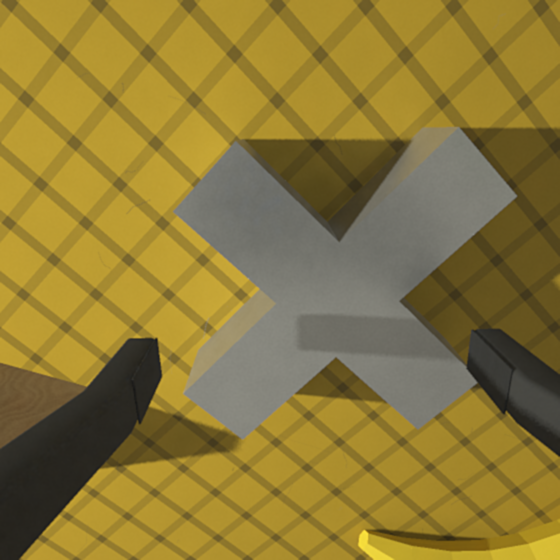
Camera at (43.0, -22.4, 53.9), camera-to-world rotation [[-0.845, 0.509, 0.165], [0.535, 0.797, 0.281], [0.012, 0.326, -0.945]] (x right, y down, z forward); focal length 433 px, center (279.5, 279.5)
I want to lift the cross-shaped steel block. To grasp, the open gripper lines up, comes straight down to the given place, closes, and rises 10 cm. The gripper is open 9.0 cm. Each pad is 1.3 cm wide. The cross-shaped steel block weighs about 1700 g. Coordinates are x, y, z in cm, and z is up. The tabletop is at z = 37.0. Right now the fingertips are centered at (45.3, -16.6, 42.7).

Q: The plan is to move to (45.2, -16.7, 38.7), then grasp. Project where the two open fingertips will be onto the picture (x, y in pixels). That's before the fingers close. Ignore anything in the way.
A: (187, 301) and (425, 295)

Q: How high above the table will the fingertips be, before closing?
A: 1.7 cm

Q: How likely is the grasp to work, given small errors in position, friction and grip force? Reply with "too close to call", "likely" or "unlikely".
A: likely

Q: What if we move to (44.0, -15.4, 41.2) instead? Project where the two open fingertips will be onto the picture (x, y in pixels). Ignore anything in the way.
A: (226, 342) and (500, 335)
